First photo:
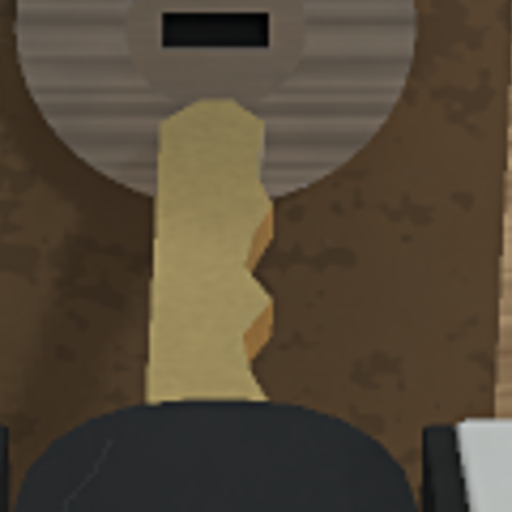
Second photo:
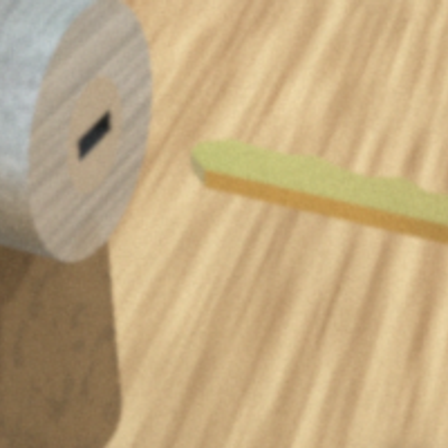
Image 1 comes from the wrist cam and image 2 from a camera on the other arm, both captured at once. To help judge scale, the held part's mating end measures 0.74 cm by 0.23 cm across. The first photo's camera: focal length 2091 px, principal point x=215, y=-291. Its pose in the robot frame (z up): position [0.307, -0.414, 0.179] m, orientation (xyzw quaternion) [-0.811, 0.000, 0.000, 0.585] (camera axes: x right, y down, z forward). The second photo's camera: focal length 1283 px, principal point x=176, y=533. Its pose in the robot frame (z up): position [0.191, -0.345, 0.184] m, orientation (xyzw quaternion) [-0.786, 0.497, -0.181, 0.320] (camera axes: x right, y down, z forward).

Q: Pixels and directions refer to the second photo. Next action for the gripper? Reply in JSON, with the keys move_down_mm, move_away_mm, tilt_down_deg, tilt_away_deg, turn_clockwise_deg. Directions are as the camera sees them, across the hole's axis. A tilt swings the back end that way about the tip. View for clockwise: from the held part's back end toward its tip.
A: {"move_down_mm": 0.2, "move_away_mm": 0.1, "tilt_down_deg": 0, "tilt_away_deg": 0, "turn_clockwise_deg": 0}
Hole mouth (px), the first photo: x=215, y=30
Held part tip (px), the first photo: x=215, y=115
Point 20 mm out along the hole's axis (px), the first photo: x=215, y=172
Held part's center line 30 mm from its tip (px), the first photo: x=215, y=390
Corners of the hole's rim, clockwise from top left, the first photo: x=162, y=12, x=269, y=12, x=269, y=47, x=162, y=47
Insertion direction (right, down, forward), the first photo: [0.00, -0.32, 0.95]
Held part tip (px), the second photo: x=195, y=156
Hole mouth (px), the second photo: x=94, y=135
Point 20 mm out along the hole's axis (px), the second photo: x=252, y=171
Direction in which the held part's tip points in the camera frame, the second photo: [-0.90, -0.30, 0.32]
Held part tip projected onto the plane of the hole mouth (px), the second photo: x=94, y=133
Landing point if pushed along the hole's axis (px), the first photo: x=216, y=28
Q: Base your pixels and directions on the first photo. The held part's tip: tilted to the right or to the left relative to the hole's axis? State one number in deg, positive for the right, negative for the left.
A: 0
